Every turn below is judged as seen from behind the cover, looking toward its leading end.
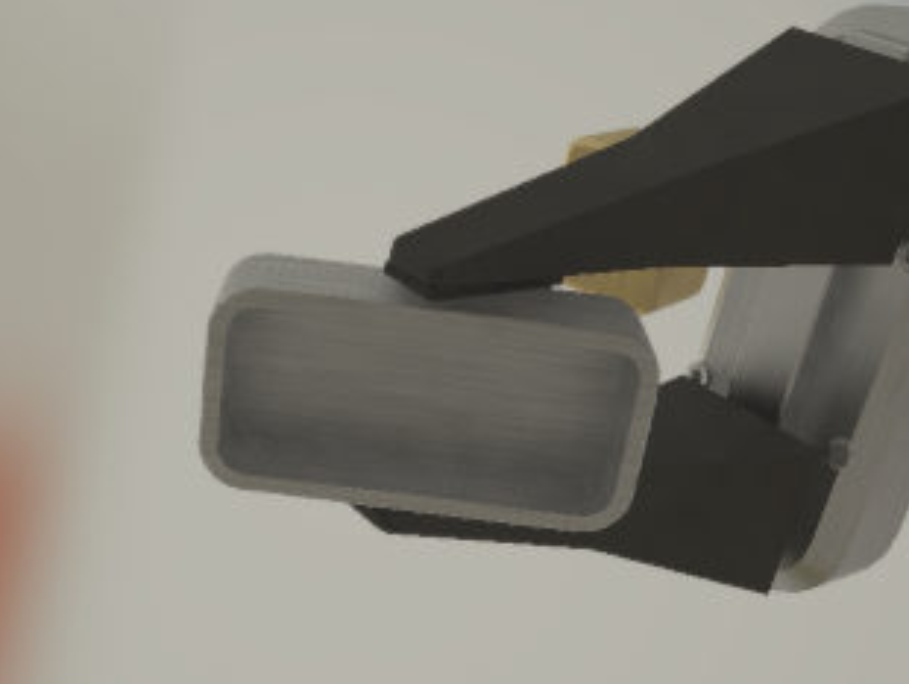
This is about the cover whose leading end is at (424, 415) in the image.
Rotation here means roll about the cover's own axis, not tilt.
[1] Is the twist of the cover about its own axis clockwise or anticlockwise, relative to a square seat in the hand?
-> Clockwise
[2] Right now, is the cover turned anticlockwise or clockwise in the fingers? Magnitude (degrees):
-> Clockwise, 3°
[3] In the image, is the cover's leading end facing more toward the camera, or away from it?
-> Toward
